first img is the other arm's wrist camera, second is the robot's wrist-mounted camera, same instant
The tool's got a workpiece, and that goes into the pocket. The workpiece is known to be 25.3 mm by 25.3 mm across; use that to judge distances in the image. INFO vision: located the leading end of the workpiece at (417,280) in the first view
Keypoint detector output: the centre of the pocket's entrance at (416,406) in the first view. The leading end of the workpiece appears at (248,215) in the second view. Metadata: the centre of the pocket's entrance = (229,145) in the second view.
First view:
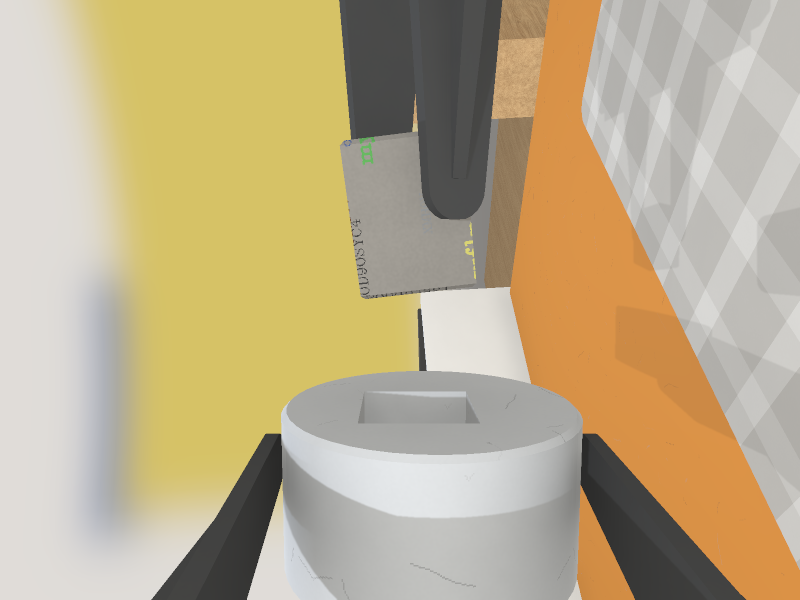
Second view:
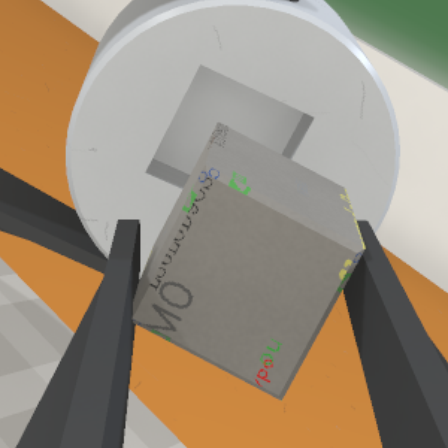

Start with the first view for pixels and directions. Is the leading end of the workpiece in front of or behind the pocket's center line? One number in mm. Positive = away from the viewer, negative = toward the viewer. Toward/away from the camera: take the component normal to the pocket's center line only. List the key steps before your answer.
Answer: The first view: leading end at (417,280), pocket at (416,406)
The second view: leading end at (248,215), pocket at (229,145)
Let g be the gap along the axis, d the offset away from the first view's camera, and s the offset to the right in the first view
s ≈ 0.0 mm
In the first view it looks 29.3 mm out along the axis: 0.96 g + 0.28 d = 29.3
In the second view it looks 2.3 mm across the axis (right is positive): 0.83 d - 0.55 s = 2.3
Solving: g = 29.7 mm, d = 2.8 mm
So: 2.8
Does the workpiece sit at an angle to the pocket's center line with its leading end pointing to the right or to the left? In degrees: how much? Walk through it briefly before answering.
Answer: Leading end at (417,280)
30 mm back along its center line: (402,152)
If it were straight, that would be at (417,152)
The difference has a component of 14.9 px to the left
At about 4.37 px/mm, that's 14.9 / 4.37 = 3.4 mm
Its tail end leans asin(3.4 / 30) = 7° that way, so its leading end points to the right
So: 7° right
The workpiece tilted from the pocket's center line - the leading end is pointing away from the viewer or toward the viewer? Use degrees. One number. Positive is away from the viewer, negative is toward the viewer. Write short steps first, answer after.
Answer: If it were straight, the workpiece would be seen about 86° from end-on
It's seen about 77° from end-on
Its tail end leans 86 - 77 = 9° toward the viewer, so its leading end points away from the viewer
So: 9
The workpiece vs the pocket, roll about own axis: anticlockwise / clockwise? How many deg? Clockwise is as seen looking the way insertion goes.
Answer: 1° clockwise
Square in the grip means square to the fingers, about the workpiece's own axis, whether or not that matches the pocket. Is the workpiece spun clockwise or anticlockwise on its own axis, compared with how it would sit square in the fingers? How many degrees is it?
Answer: 26° clockwise
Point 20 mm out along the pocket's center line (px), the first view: (417,323)
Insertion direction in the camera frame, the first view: [0.00, 0.99, 0.11]
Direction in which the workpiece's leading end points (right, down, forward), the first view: [0.12, 0.96, 0.26]
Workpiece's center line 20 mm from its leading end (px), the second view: (246,252)
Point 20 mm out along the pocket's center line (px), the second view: (233,185)
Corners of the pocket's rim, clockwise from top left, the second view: (200,64), (314,117), (257,222), (145,172)
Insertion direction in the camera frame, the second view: [-0.02, -0.24, 0.97]
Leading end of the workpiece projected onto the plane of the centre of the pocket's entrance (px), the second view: (240,150)
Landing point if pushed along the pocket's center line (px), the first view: (416,402)
